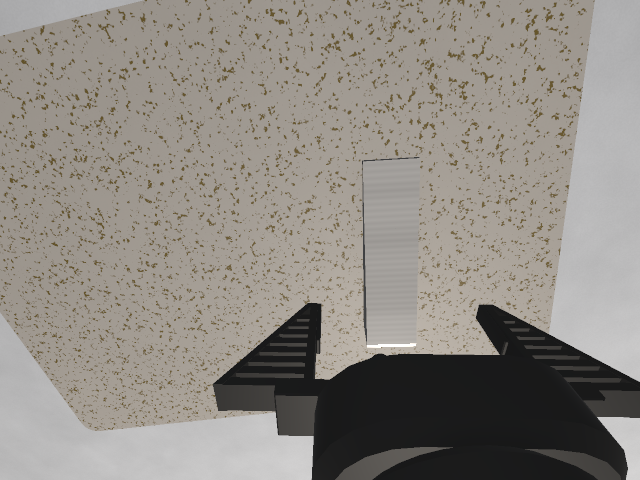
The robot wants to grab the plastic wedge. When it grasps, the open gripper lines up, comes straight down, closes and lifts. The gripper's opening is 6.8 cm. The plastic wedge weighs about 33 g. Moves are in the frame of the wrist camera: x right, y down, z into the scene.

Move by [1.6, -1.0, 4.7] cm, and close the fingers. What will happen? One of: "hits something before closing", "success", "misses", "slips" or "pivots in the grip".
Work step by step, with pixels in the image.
Open fingertips: [347, 275] and [464, 275]
Their height above the table: 0.5 cm
Way in: clear.
The fingers overlap it by 1.0 cm from their tips.
Width at the pads: 2.8 cm
Once gripped, the pads press on it head-on.
Weight: about 33 g
Center of mass: [389, 277], 0.0 cm horizontally from the middle of where it's gripped
The pads can hold that.
Answer: success

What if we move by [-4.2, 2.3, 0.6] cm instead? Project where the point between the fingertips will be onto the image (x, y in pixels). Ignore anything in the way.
[304, 357]

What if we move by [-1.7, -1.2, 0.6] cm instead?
[359, 281]

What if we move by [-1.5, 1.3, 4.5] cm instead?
[353, 316]

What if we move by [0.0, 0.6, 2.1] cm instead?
[388, 313]

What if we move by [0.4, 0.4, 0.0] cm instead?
[407, 319]

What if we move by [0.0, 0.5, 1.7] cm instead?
[390, 312]
